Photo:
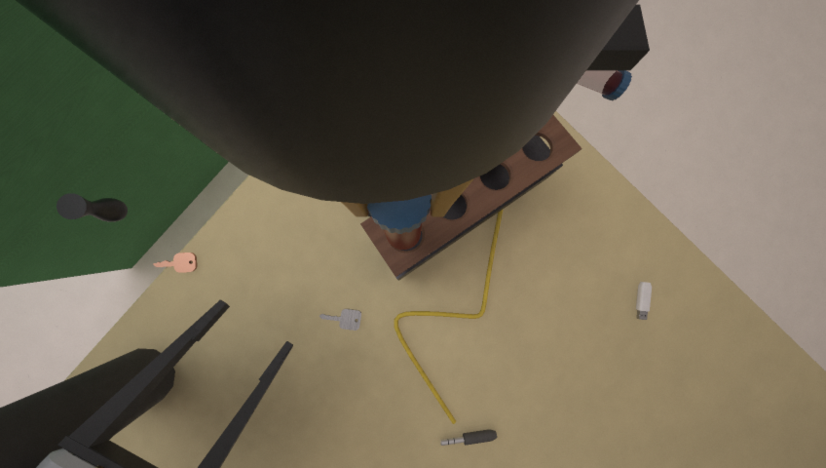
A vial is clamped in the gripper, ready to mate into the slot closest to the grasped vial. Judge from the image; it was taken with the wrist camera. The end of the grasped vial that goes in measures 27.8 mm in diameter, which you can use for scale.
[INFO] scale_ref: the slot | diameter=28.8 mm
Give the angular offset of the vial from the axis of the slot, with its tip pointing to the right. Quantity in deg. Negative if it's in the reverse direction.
0

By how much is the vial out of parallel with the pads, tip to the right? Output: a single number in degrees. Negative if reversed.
0

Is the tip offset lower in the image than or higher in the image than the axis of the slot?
Lower

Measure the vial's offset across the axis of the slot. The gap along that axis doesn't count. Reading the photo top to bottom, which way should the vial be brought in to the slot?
Toward the top

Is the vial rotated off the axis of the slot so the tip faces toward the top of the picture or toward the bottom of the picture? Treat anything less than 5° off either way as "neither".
neither

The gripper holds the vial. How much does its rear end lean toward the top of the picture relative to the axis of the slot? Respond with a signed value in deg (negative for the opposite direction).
2

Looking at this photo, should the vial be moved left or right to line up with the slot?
It should be moved right.

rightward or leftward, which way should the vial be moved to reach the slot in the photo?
rightward

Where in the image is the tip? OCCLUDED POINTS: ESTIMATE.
(403, 232)

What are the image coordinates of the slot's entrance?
(406, 234)

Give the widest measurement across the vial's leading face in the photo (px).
31

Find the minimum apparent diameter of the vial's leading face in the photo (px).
30

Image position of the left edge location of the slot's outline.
(389, 234)

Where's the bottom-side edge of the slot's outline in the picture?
(406, 250)

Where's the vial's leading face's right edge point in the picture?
(418, 232)

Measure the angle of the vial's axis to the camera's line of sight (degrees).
13

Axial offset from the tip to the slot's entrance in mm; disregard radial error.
Unclear when looking along the axis: probably 6 to 33 mm. A look from the side would help.

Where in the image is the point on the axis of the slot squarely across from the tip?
(405, 229)

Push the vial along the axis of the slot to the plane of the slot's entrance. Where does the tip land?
(404, 237)
